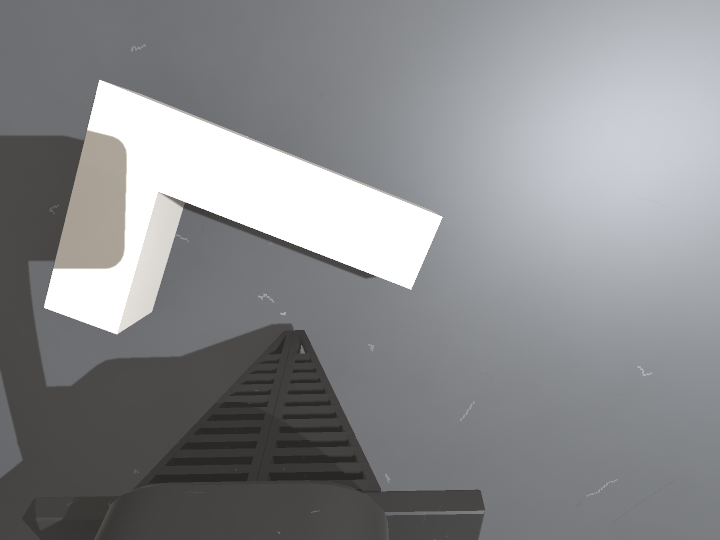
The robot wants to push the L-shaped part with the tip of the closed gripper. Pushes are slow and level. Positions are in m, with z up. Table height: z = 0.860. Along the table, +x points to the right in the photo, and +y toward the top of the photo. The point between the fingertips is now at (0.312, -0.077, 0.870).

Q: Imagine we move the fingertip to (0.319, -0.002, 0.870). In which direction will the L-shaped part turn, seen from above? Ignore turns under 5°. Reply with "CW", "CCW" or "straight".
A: CCW
